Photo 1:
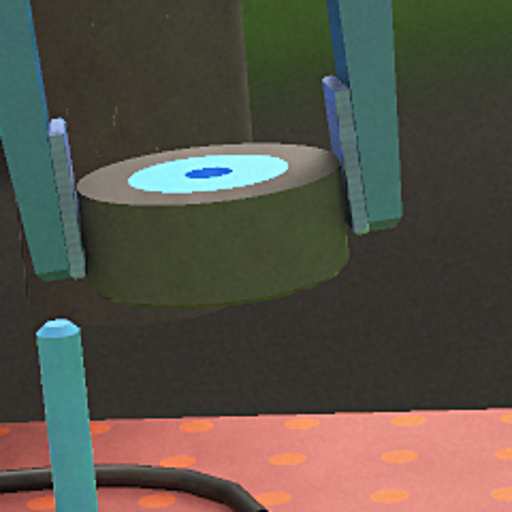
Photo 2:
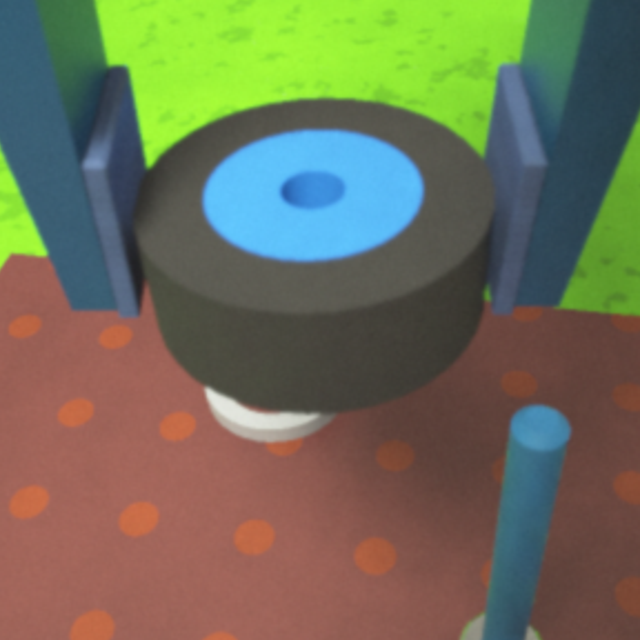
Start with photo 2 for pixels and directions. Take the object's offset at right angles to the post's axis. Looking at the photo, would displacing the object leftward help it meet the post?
No
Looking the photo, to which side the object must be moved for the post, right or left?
Right
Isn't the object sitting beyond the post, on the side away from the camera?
Yes
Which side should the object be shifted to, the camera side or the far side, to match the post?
The camera side, 9.8 mm.
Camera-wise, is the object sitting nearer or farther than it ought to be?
farther
